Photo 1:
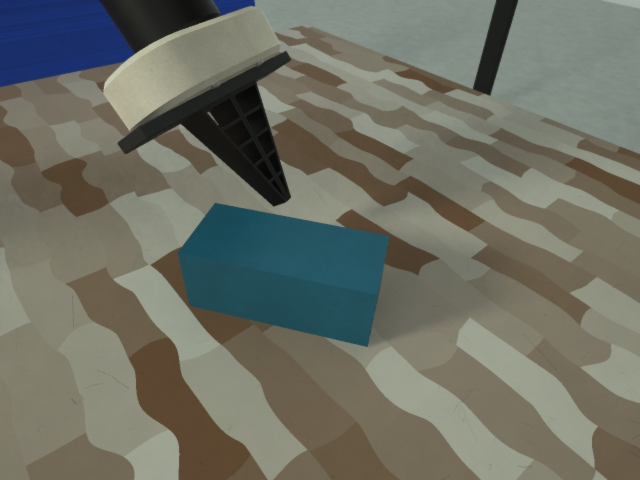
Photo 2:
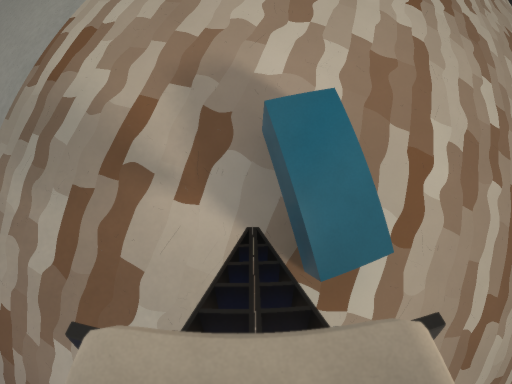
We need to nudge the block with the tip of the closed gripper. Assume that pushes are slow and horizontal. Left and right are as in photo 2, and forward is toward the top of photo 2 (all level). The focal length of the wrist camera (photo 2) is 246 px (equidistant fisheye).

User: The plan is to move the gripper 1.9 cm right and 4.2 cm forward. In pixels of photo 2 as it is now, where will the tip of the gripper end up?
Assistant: [291, 151]

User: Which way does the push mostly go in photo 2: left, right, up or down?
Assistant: up

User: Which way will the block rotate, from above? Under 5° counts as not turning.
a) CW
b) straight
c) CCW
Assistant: a

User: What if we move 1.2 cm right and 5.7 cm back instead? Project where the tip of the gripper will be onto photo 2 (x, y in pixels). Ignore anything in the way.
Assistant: [276, 348]

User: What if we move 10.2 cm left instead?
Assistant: [74, 227]

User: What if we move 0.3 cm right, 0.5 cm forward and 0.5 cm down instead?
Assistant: [259, 226]
